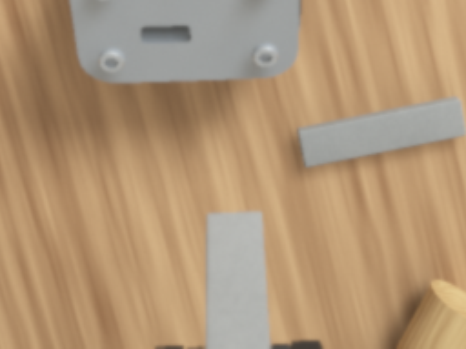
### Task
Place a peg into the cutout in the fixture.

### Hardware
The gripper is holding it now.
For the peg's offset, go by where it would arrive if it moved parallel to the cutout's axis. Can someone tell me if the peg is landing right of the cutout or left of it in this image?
It's landing right of it.
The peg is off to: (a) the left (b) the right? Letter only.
b
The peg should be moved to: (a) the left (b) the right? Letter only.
a
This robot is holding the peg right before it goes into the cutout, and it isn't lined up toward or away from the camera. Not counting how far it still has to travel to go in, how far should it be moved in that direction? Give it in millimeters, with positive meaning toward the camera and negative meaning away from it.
+1.8 mm
